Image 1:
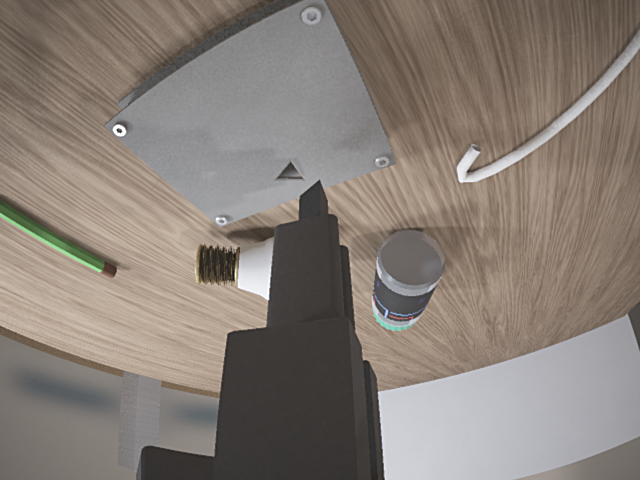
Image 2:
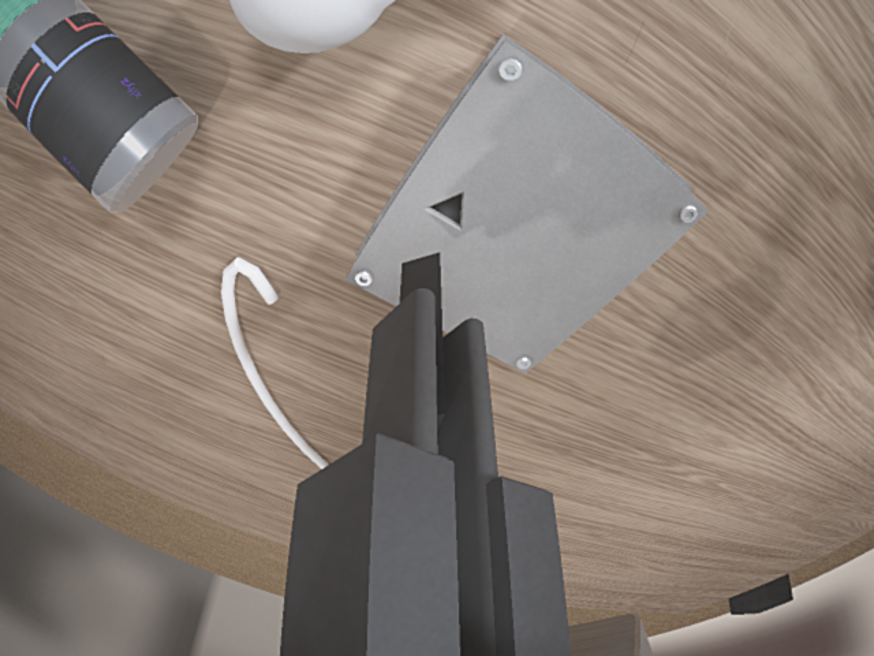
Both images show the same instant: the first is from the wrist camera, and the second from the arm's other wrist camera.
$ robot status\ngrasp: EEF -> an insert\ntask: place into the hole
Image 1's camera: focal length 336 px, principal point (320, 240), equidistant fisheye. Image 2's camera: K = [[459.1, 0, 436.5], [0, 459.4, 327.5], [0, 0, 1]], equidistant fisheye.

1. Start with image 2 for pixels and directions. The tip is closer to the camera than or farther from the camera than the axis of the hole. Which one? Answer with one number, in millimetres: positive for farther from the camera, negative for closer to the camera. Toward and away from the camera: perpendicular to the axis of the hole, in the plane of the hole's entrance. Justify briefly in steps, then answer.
Image 2: tip at (425, 265), hole at (449, 210)
Image 1: tip at (315, 191), hole at (290, 174)
Let g be the gap along the axis, d the offset away from image 2's camera, and s the offset to the right in image 2
s ≈ -4.2 mm
In image 2 it looks 17.0 mm out along the axis: 0.49 g + 0.87 d + 0.03 s = 17.0
In image 1 it looks 7.2 mm out along the axis: 0.71 g - 0.55 d - 0.45 s = 7.2
Solving: g = 15.8 mm, d = 10.8 mm
Final answer: 10.8
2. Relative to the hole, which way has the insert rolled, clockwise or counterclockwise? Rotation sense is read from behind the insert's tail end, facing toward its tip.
Clockwise
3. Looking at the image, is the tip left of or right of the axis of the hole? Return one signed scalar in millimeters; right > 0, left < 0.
-4.2
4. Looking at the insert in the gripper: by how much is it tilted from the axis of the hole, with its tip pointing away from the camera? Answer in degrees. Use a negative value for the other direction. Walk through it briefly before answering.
If it were straight, the insert would be seen about 36° from end-on
It's seen about 41° from end-on
Its tail end leans 41 - 36 = 5° farther from the camera, so its tip points closer to the camera
Final answer: -5
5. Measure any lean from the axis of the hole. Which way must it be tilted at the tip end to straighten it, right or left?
right
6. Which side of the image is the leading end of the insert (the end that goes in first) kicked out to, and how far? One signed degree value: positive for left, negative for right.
7°
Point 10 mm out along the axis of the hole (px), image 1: (290, 190)
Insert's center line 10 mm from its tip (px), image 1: (315, 208)
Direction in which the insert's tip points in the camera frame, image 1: [-0.01, -0.75, 0.66]
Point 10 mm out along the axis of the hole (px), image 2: (446, 226)
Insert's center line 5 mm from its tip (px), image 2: (425, 276)
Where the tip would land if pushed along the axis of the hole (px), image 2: (431, 236)
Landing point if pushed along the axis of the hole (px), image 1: (313, 164)
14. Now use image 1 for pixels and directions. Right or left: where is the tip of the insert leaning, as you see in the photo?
right
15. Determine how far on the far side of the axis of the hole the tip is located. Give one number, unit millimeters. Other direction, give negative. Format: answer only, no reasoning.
-5.2
